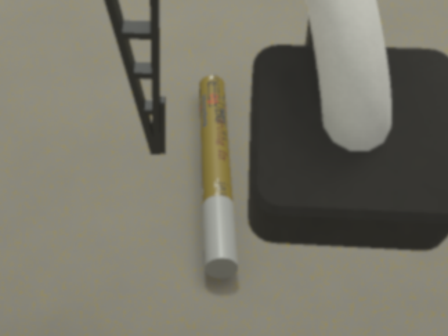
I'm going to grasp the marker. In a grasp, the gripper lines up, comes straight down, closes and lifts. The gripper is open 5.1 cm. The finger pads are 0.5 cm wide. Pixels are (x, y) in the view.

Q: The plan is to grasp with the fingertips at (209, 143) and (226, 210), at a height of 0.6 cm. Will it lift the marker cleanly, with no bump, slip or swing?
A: No
